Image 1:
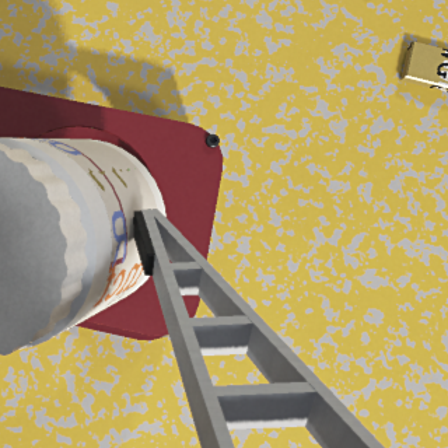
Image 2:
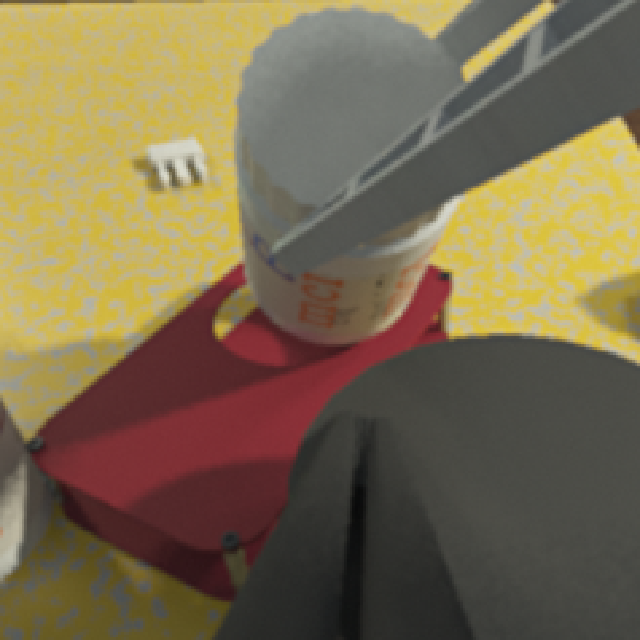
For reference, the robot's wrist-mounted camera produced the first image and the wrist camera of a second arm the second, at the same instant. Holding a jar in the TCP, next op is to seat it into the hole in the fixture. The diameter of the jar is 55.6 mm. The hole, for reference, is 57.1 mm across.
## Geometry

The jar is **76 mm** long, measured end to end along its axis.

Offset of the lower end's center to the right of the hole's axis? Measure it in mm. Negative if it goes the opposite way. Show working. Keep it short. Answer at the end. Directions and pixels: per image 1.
Lower end at (85, 222), hole at (78, 198)
Gap along the axis ≈ 21.1 mm
Pushed straight in, it lands at (80, 236)
Its miss has a component of 1.4 px to the right
Scale that way ≈ 2.74 px/mm
Offset = 1.4 / 2.74 = 0.5 mm
Answer: 0.5
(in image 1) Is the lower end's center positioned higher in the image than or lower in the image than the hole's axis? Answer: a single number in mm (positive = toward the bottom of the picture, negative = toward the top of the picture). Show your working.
Lower end at (85, 222), hole at (78, 198)
Gap along the axis ≈ 21.1 mm
Pushed straight in, it lands at (80, 236)
Its miss has a component of 38.1 px toward the bottom of the picture
Scale that way ≈ 2.65 px/mm
Offset = 38.1 / 2.65 = 14.4 mm
Answer: 14.4
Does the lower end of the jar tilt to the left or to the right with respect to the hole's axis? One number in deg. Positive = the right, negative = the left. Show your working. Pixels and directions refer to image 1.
Lower end at (85, 222)
50 mm back along its center line: (17, 240)
If it were straight, that would be at (103, 179)
The difference has a component of 85.3 px to the left
At about 3.71 px/mm, that's 85.3 / 3.71 = 23.0 mm
Its rear end leans asin(23.0 / 50) = 27° that way, so its lower end points to the right
Answer: 27
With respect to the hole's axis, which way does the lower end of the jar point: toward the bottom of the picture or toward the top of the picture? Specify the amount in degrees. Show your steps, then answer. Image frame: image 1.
Lower end at (85, 222)
50 mm back along its center line: (17, 240)
If it were straight, that would be at (103, 179)
The difference has a component of 52.2 px toward the bottom of the picture
At about 3.58 px/mm, that's 52.2 / 3.58 = 14.6 mm
Its rear end leans asin(14.6 / 50) = 17° that way, so its lower end points toward the top of the picture
Answer: 17 degrees up
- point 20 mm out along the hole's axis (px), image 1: (83, 182)
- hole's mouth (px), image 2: (295, 312)
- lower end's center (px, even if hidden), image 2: (331, 265)
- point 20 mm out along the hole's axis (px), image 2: (289, 263)
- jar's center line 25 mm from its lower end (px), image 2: (338, 227)
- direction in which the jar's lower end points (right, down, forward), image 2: [-0.13, 0.23, 0.96]
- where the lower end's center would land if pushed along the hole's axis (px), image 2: (334, 317)
